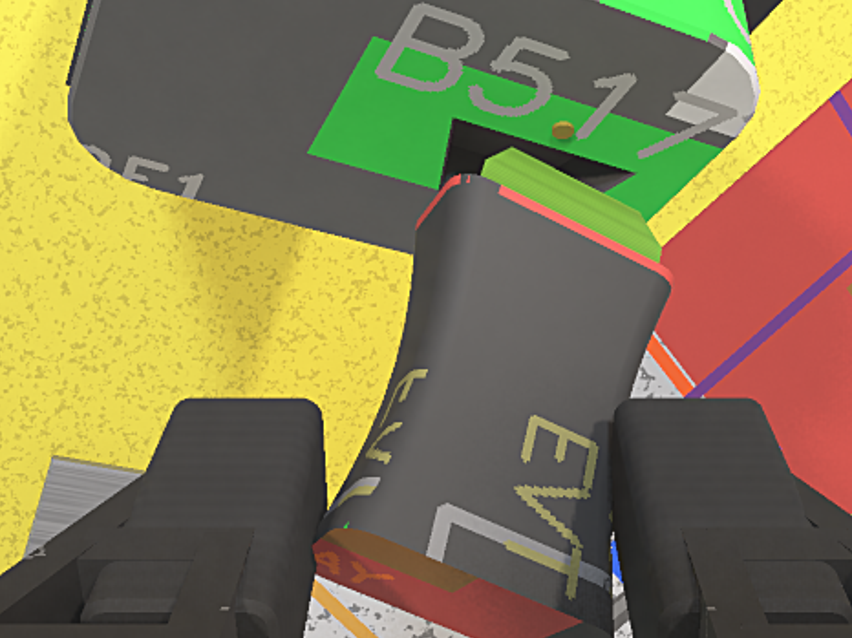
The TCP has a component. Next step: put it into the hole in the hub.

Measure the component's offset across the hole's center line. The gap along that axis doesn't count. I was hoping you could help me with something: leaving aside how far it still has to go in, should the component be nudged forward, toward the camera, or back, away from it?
back
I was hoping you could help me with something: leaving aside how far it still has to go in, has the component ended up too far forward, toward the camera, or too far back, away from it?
forward
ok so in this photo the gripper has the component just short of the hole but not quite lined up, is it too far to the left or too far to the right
too far to the right
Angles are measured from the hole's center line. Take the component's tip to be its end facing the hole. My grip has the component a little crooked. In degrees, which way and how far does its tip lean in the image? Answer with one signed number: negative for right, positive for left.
-14°
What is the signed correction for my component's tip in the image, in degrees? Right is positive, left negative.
-14°
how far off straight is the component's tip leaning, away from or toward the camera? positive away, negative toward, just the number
+4°
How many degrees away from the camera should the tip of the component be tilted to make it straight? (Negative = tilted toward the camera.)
-4°
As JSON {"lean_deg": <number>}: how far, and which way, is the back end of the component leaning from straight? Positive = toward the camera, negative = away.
{"lean_deg": 4}
